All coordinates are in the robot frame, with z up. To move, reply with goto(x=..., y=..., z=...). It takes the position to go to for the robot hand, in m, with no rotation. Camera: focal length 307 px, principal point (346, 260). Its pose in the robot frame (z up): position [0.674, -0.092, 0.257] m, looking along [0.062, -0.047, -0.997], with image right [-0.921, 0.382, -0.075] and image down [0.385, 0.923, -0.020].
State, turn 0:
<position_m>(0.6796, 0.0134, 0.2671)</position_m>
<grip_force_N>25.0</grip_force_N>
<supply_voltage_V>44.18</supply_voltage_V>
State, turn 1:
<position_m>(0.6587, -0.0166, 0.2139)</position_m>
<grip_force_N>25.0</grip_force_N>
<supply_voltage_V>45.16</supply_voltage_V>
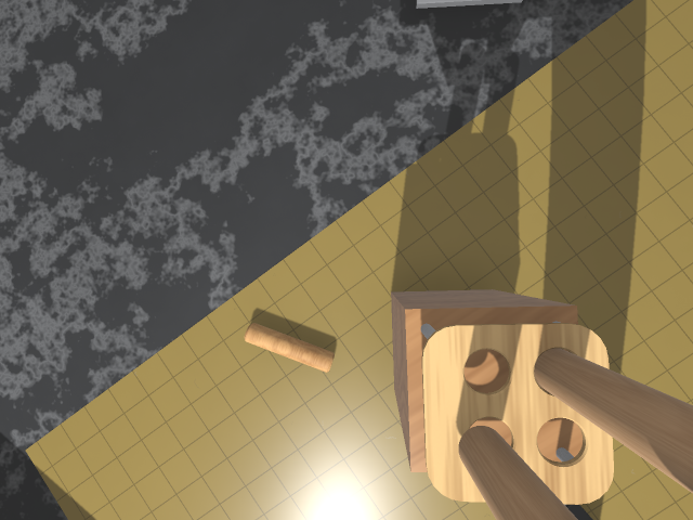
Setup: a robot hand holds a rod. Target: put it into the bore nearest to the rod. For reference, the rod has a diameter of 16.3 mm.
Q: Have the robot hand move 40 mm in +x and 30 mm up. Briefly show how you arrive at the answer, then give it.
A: Now at (0.6587, -0.0166, 0.2139)
Move by (0.0400, 0.0000, 0.0300)
x: 0.6587 + 0.0400 = 0.6987
y: -0.0166 + 0.0000 = -0.0166
z: 0.2139 + 0.0300 = 0.2439
So: goto(x=0.6987, y=-0.0166, z=0.2439)
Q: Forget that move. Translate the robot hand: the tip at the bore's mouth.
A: goto(x=0.6540, y=-0.0145, z=0.2083)
